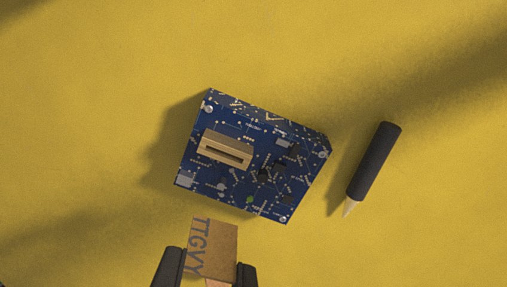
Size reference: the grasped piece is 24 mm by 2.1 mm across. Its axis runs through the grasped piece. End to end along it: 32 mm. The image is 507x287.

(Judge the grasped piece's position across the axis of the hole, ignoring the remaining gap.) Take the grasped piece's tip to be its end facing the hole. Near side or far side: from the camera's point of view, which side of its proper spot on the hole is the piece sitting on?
Far side
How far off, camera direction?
14.1 mm too far from the camera.
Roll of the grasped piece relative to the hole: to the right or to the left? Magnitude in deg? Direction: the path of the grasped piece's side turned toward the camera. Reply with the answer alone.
0°
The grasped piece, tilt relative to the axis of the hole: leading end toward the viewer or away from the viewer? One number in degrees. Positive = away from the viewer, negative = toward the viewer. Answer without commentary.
-5
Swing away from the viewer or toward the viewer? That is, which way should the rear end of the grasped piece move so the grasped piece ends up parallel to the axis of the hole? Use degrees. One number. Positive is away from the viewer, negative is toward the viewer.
-5
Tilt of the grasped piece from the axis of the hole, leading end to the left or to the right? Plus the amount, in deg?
5° left
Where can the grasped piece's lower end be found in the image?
[215, 220]
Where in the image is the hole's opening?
[224, 154]
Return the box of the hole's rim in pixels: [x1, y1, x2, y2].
[204, 144, 244, 164]
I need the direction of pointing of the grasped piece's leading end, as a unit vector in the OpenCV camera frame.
[0.00, -0.53, 0.85]
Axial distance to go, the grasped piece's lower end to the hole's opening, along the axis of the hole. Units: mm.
44.8 mm
